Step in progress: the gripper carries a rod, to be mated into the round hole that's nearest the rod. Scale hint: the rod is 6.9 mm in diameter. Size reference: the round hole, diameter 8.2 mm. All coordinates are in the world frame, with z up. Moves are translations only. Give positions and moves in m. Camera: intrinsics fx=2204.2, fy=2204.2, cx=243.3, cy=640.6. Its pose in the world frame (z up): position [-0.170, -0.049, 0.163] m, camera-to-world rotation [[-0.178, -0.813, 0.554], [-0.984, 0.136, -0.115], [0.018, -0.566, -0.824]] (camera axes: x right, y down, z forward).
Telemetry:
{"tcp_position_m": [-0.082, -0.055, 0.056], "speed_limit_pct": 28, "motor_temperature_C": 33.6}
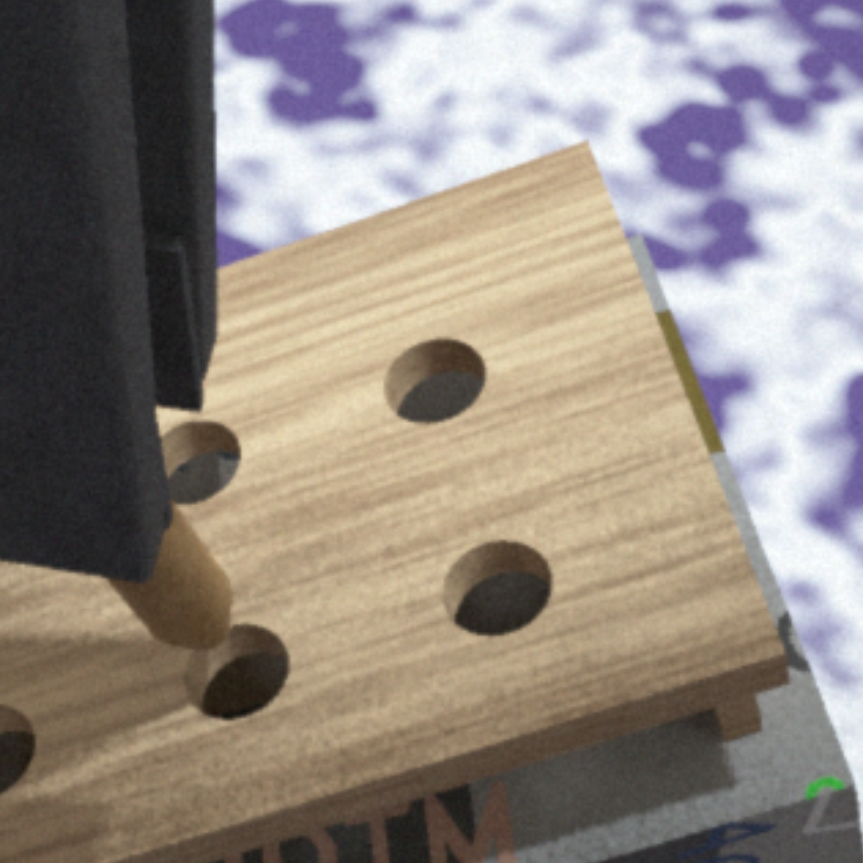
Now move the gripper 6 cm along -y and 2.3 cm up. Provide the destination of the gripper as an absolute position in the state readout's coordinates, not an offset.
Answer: [-0.082, -0.115, 0.079]

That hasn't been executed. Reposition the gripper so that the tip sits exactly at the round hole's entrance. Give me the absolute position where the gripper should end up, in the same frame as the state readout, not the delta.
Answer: [-0.084, -0.057, 0.053]
